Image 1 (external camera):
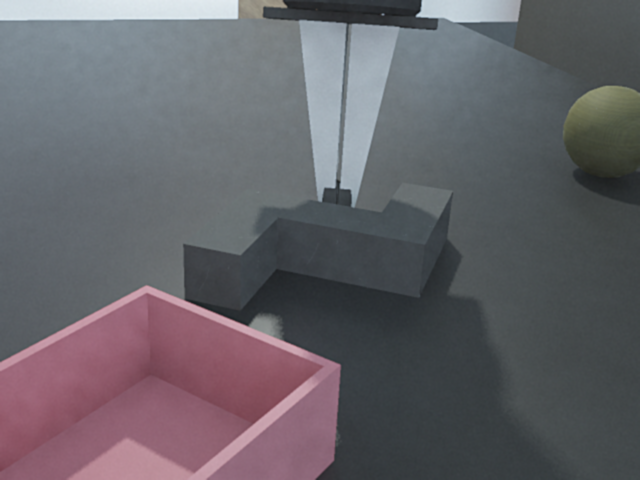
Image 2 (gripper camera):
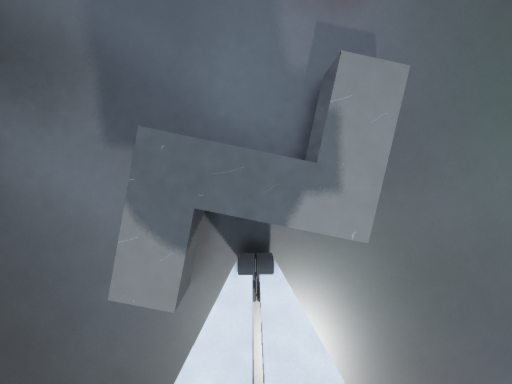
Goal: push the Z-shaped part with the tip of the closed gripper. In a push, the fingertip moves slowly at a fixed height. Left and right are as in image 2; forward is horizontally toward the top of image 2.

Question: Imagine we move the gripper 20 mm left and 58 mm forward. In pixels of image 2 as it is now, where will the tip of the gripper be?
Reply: [216, 149]

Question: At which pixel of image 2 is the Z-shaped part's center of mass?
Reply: [255, 184]

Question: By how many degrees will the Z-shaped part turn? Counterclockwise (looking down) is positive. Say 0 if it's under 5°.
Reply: -18
